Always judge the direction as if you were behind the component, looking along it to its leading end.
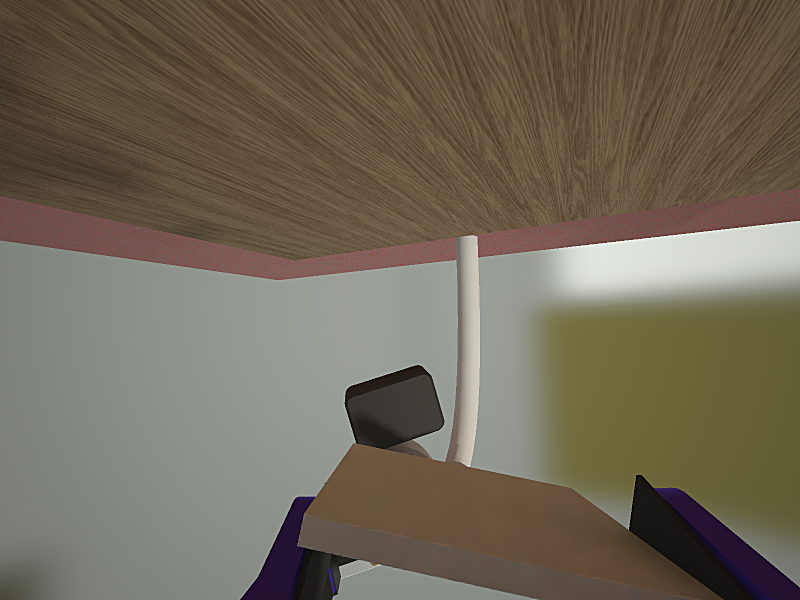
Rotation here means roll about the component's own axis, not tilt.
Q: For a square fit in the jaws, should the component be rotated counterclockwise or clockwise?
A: Counterclockwise
